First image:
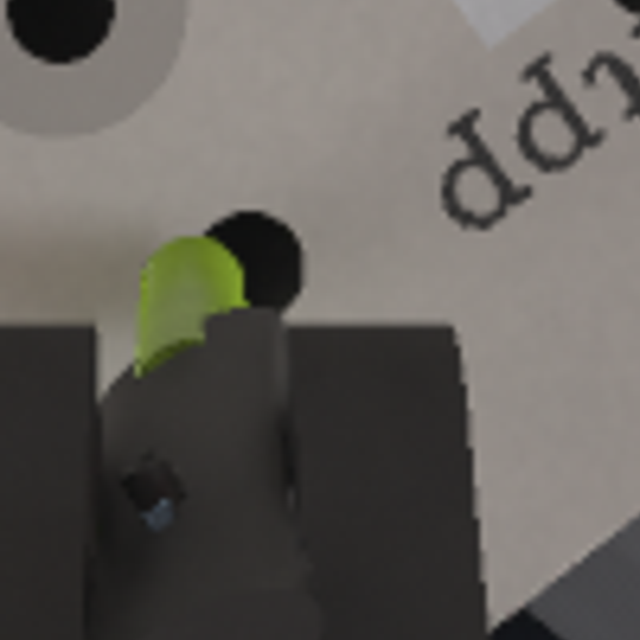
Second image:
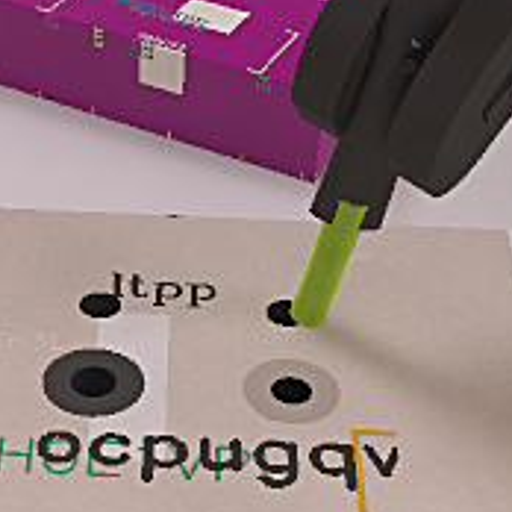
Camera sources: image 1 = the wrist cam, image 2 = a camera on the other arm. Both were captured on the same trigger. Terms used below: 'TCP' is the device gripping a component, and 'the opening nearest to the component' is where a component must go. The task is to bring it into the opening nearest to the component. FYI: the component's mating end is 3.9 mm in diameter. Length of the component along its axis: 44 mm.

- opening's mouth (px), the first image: [248, 269]
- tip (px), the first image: [191, 286]
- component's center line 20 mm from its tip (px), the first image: [191, 427]
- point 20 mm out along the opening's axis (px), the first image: [363, 374]
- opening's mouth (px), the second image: [286, 313]
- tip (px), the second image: [307, 316]
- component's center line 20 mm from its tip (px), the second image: [365, 164]
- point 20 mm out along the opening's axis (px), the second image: [307, 151]
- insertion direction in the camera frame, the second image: [-0.02, 0.71, 0.71]
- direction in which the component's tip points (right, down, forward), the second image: [-0.19, 0.65, 0.74]
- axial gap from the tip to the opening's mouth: 0 mm
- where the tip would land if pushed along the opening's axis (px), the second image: [307, 319]
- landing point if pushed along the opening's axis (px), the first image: [189, 284]

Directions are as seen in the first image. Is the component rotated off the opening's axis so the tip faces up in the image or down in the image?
up

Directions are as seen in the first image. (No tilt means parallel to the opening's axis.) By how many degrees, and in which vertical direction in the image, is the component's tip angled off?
3° up

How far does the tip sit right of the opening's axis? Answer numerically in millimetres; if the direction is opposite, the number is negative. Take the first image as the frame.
-2

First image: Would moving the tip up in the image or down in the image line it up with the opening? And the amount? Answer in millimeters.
up, 1 mm
